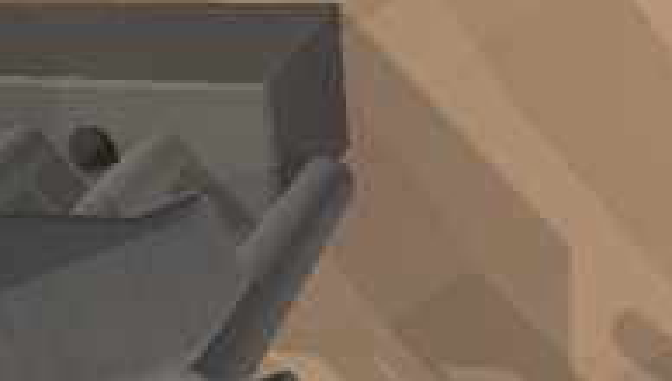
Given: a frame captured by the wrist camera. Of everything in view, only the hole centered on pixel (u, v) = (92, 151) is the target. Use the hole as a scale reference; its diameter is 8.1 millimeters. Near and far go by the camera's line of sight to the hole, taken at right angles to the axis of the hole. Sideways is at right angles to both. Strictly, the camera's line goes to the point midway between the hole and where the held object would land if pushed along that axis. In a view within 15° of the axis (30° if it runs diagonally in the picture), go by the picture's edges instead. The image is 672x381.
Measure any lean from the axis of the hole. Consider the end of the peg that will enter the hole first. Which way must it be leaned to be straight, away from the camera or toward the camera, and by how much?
Toward the camera, 15.0°
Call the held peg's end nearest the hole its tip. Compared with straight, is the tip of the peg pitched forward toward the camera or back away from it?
The tip is pitched back away from the camera.
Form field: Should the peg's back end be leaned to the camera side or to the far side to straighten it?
The back end should be leaned 15.0° to the far side.
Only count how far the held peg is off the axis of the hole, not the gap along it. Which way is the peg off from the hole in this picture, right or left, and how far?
Right, 28.2 mm
